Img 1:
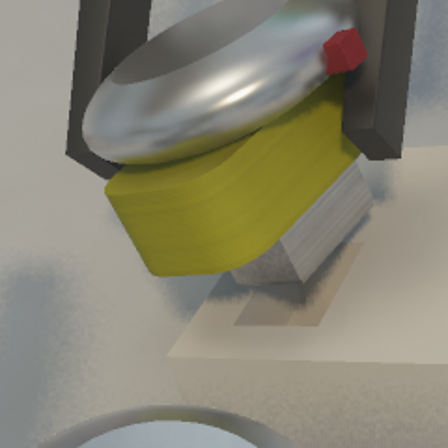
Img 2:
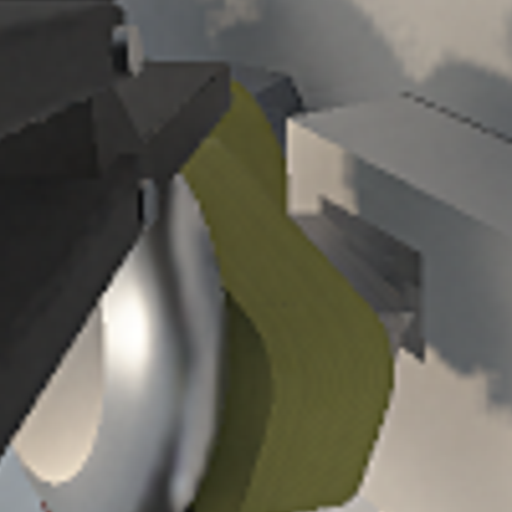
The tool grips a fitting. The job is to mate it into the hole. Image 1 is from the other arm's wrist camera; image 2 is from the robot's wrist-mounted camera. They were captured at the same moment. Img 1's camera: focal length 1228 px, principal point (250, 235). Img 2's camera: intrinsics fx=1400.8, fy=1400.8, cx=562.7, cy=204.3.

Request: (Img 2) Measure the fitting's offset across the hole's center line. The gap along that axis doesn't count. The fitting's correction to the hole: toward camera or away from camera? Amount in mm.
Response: Away from camera, 2.7 mm.

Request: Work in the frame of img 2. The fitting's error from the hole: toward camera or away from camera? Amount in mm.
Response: Toward camera, 2.7 mm.

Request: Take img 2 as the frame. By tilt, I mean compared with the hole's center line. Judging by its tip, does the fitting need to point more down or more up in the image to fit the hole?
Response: up

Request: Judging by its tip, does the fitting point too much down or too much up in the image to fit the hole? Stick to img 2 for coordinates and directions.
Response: down

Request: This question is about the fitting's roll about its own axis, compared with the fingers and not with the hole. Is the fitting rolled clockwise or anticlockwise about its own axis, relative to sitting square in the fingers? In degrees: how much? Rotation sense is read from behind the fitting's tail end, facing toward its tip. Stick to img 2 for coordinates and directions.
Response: clockwise, 16°

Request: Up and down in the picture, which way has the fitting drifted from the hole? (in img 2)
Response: Down

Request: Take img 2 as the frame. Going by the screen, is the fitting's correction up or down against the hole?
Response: The correction is up on the screen.

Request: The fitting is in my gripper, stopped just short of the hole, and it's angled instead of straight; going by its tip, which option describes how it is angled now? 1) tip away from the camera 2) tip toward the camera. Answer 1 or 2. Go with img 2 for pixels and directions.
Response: 1

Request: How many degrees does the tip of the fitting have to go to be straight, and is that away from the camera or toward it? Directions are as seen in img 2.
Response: 6°, toward the camera

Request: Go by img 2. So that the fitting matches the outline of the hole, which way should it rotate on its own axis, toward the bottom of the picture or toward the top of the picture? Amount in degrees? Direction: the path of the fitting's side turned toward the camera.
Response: up, 13°

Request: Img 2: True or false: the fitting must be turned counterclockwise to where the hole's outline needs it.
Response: True

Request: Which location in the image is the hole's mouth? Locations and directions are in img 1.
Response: (300, 282)

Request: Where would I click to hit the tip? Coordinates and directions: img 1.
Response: (308, 245)

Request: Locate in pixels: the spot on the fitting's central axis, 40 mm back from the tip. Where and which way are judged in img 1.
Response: (215, 61)

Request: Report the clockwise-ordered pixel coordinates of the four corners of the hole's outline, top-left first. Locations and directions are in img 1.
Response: (285, 243), (364, 242), (318, 326), (232, 325)

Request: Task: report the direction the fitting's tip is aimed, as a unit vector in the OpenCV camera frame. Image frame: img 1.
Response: [0.43, 0.82, 0.37]

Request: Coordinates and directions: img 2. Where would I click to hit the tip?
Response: (352, 306)

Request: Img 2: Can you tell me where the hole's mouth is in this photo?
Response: (370, 276)

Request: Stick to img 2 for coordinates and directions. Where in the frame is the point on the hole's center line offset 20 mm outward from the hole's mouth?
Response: (250, 311)

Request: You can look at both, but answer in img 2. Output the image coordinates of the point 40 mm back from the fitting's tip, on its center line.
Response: (87, 332)

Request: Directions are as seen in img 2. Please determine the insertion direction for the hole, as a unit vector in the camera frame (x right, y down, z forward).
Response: [0.76, -0.22, 0.61]

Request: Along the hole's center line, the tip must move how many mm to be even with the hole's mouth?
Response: 5.7 mm

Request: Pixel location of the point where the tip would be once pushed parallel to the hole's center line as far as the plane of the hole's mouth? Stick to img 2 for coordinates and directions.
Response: (385, 295)

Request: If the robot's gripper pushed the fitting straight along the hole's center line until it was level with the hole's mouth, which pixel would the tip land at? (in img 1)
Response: (315, 270)
